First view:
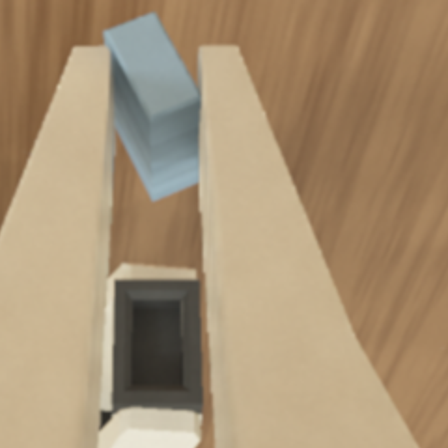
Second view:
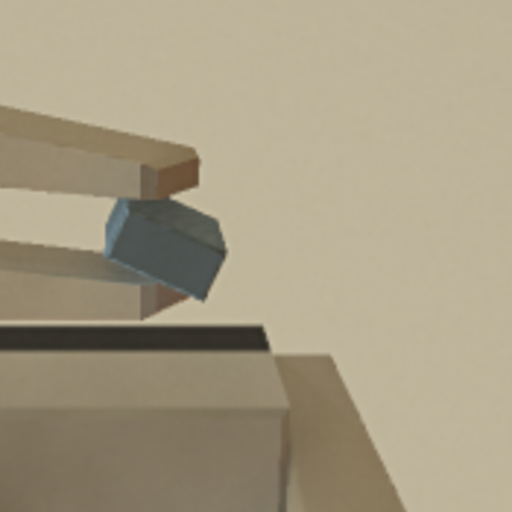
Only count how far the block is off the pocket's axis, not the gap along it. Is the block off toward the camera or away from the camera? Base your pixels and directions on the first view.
away from the camera
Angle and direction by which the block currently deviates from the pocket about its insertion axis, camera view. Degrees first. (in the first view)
24.5° counterclockwise
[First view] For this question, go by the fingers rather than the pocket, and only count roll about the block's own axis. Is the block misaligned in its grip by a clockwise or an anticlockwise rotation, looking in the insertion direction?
Anticlockwise
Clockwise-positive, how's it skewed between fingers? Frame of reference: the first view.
-24.5°
